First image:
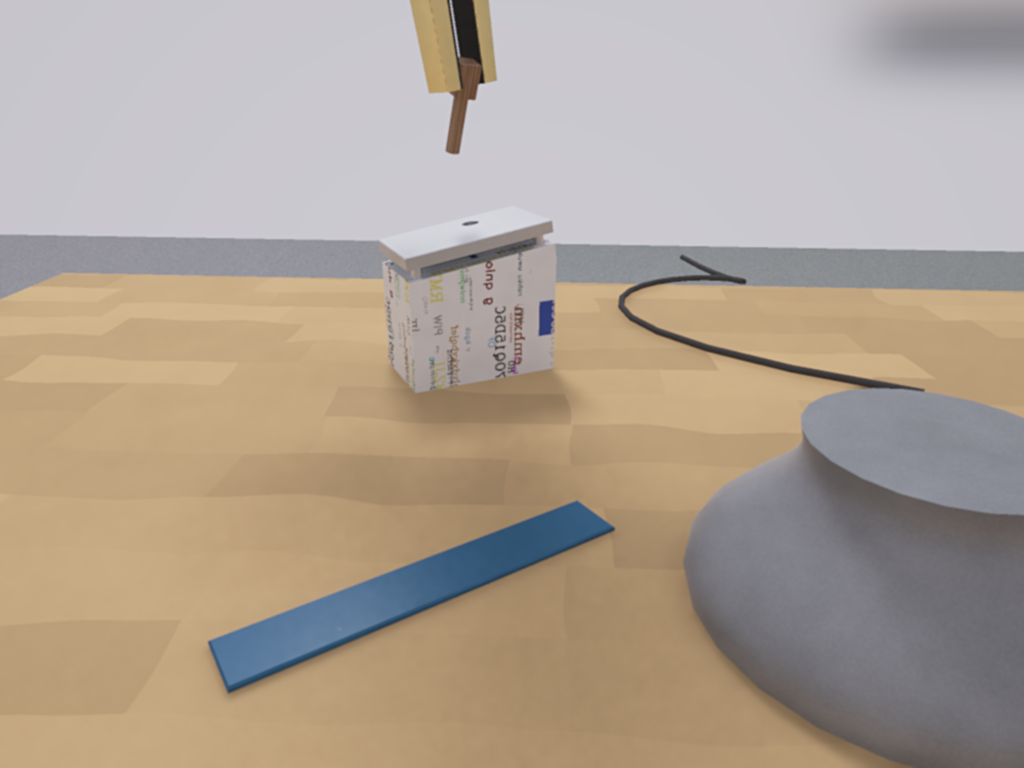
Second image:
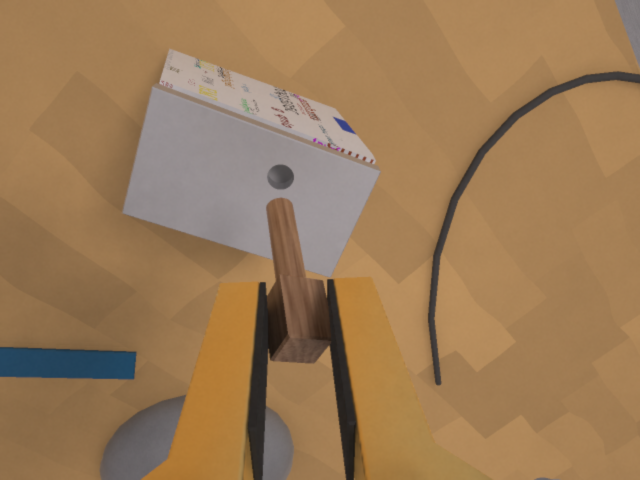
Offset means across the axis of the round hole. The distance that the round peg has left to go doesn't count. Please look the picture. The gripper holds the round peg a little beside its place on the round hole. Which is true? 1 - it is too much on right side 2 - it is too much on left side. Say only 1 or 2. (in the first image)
2

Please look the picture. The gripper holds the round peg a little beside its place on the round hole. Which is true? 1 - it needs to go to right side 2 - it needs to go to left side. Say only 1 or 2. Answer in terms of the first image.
1

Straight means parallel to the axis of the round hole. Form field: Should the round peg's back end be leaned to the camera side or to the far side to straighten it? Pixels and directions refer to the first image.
The back end should be leaned 11.4° to the far side.

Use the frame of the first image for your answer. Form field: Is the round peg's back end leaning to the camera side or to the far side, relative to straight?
The back end leans 11.4° to the camera side.

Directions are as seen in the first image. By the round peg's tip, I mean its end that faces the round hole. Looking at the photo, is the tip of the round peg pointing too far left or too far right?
It's pointing too far left.

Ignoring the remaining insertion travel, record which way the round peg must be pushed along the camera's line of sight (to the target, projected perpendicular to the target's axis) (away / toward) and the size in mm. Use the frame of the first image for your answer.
Toward, 3 mm

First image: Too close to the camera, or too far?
Too far.

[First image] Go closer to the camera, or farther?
Closer.
